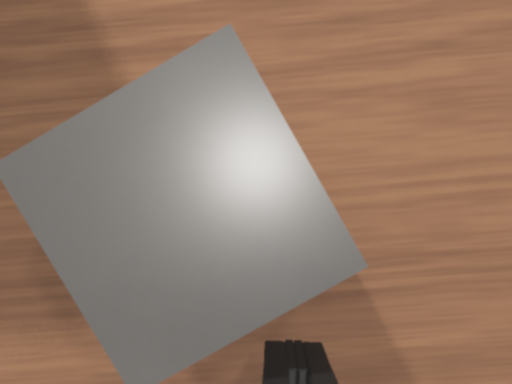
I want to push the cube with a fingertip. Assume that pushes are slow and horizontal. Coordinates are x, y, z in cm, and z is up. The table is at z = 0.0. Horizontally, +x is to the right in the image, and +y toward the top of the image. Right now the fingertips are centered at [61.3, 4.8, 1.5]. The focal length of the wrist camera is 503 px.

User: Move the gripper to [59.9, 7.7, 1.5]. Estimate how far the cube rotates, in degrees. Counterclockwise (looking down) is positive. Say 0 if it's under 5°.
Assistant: 0
